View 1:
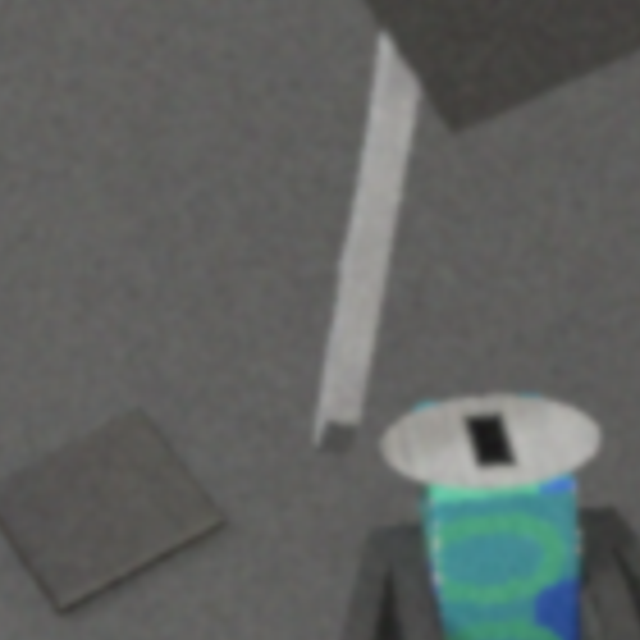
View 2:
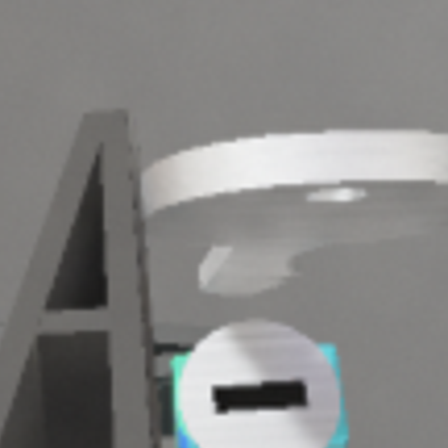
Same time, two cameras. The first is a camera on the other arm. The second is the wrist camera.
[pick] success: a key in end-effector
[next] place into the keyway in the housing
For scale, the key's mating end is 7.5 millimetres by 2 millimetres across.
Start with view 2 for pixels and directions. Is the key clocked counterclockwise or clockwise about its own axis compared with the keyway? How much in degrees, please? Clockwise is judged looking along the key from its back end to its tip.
clockwise, 1 degree
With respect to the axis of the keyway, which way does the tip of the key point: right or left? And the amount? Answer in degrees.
left, 7 degrees
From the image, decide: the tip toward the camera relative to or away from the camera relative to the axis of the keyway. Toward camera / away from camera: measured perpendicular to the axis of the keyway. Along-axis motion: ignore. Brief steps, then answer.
View 2: tip at [239, 283], keyway at [259, 396]
View 1: tip at [330, 447], keyway at [489, 440]
Let g be the gap along the axis, d the offset away from view 2's camera, and s the offset to the right in view 2
s ≈ -2.2 mm
In view 2 it looks 9.4 mm out along the axis: 0.33 g + 0.94 d + 0.02 s = 9.4
In view 1 it looks 0.1 mm out along the axis: 0.91 g + 0.03 d + 0.42 s = 0.1
Solving: g = 0.8 mm, d = 9.8 mm
Final answer: away
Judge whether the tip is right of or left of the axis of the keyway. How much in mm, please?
left, 2.2 mm
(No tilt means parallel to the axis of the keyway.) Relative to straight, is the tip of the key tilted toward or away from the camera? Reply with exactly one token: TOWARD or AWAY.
AWAY
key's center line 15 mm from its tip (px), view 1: [371, 216]
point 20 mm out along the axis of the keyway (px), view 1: [472, 134]
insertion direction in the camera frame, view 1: [0.12, 0.91, 0.39]
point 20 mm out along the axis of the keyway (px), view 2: [265, 306]
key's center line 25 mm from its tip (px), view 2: [282, 232]
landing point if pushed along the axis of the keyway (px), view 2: [239, 286]
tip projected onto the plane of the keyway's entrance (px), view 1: [331, 459]
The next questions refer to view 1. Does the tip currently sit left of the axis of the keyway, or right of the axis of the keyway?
left
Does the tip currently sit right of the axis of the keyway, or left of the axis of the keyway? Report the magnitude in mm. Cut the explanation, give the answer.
left, 9.9 mm
